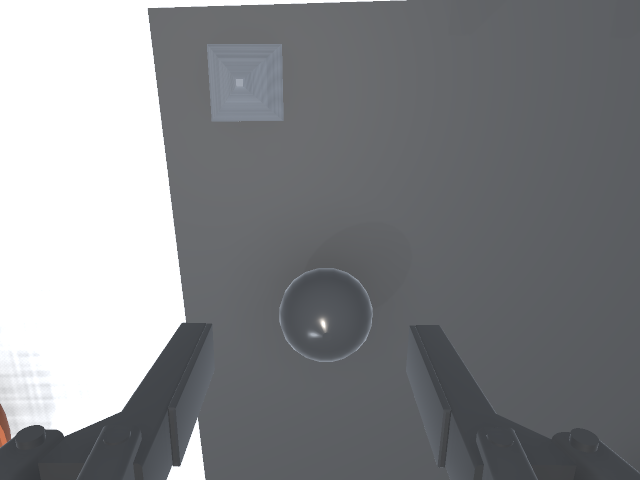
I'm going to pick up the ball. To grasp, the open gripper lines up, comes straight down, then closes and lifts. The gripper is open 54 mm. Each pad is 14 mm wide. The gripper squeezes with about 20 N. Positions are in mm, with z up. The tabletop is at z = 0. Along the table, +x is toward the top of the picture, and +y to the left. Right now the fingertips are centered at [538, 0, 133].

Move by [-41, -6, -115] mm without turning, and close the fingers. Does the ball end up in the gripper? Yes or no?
Yes
